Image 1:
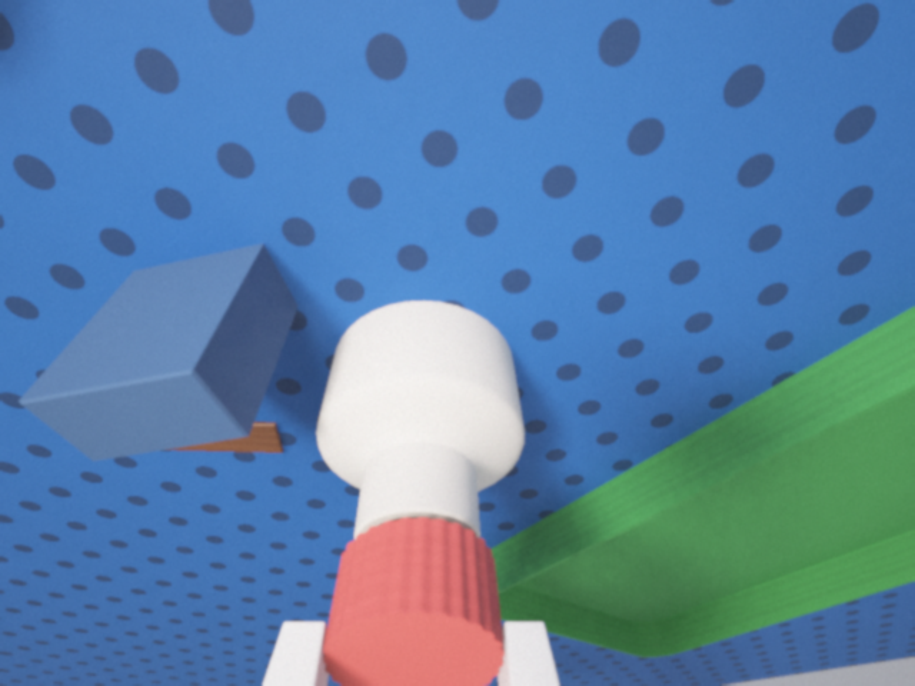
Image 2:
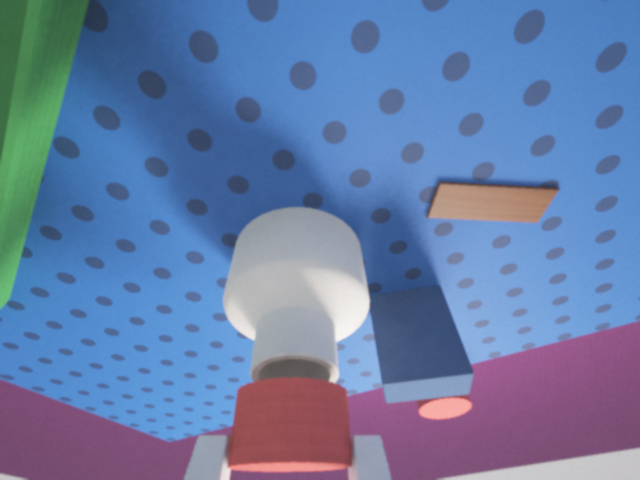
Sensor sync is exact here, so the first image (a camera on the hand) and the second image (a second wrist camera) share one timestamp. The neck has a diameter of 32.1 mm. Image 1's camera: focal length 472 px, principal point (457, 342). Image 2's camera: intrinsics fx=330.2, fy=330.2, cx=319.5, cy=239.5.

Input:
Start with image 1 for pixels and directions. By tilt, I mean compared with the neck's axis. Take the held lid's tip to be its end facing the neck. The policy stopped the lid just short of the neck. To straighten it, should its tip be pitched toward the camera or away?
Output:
Its tip should be pitched toward the camera.

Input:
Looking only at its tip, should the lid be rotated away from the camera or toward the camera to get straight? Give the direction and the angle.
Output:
Toward the camera, 10°

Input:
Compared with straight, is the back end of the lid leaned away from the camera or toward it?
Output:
Toward the camera
